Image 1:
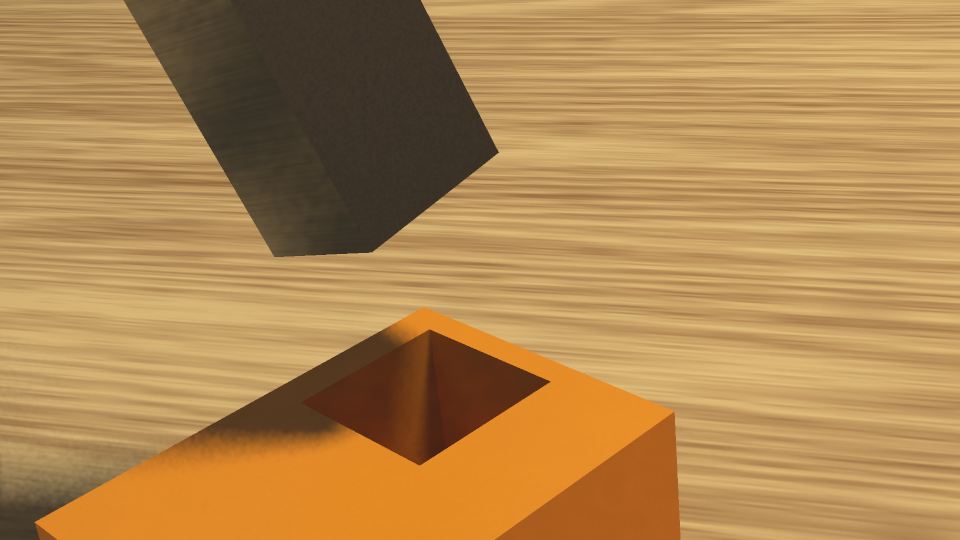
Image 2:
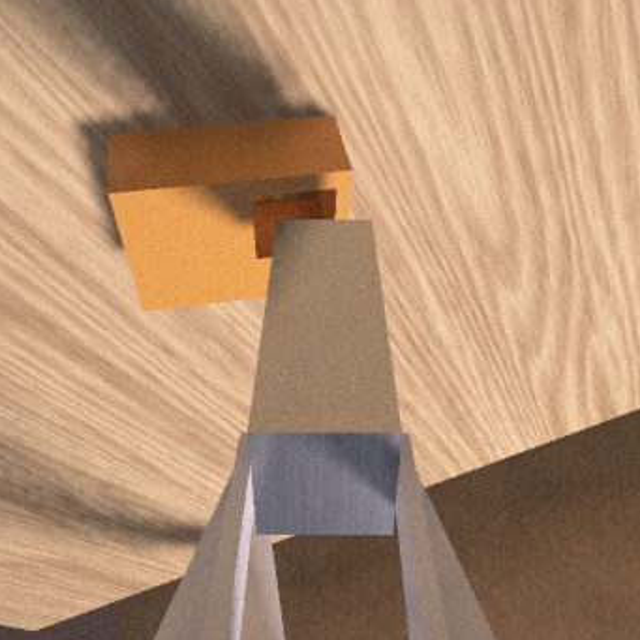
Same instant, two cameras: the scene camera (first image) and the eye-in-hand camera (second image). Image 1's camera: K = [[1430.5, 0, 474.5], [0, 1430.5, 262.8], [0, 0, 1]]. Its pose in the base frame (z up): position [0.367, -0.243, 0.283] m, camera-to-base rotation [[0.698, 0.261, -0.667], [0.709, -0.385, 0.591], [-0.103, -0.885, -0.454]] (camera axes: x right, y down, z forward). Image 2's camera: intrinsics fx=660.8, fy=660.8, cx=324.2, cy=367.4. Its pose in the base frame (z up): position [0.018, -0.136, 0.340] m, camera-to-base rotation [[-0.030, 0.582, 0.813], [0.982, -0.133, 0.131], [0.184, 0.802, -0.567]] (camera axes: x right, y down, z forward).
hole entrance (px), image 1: x=424, y=392
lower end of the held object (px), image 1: x=384, y=205
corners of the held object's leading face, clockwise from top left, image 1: x=274, y=257, x=395, y=166, x=498, y=152, x=371, y=252
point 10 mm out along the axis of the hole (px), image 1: x=418, y=344
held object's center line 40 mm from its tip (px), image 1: x=273, y=3
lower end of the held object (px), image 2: x=324, y=262
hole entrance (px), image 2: x=294, y=225
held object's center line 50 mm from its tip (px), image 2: x=324, y=341
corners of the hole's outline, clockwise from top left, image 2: x=251, y=196, x=336, y=188, x=333, y=250, x=256, y=259
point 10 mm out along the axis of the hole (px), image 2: x=299, y=243
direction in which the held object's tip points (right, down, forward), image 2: [0.00, -0.59, 0.81]
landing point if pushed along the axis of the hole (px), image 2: x=309, y=202
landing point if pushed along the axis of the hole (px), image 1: x=407, y=360
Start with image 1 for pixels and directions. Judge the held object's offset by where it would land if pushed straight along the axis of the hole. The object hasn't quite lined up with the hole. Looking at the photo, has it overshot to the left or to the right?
It has overshot to the left.
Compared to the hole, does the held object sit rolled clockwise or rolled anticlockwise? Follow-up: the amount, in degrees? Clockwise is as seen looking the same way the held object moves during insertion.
0°
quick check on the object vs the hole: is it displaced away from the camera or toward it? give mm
away from the camera, 12 mm
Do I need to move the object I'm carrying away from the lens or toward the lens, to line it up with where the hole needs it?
I need to move it toward the lens.
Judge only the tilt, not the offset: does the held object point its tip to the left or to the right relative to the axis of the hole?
right
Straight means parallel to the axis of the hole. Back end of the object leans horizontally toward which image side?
Left
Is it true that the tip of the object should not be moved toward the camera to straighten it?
Yes
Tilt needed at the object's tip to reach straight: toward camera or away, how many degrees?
Away, 8°
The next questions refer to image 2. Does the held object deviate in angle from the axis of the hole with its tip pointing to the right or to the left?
right
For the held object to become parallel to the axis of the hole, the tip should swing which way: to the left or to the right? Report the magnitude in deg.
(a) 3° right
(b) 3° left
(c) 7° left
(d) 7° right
c
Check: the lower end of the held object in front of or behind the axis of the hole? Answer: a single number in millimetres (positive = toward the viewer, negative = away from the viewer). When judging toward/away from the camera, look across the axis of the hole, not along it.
10
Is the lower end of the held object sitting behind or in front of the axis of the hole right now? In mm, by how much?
in front, 10 mm
